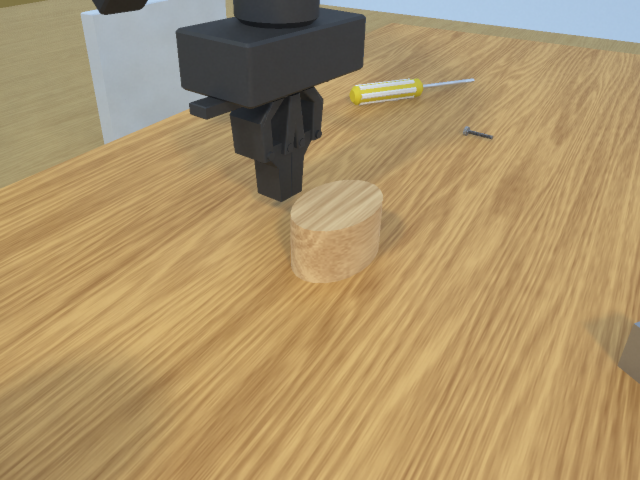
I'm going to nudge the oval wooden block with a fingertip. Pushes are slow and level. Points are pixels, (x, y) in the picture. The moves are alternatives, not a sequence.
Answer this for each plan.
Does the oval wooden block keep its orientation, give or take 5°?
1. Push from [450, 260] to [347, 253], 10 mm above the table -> No.
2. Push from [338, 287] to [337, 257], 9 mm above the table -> Yes.
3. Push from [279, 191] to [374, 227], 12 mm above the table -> No.
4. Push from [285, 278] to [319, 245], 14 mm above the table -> Yes.
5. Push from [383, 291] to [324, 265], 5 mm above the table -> No.
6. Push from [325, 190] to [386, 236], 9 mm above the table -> No.
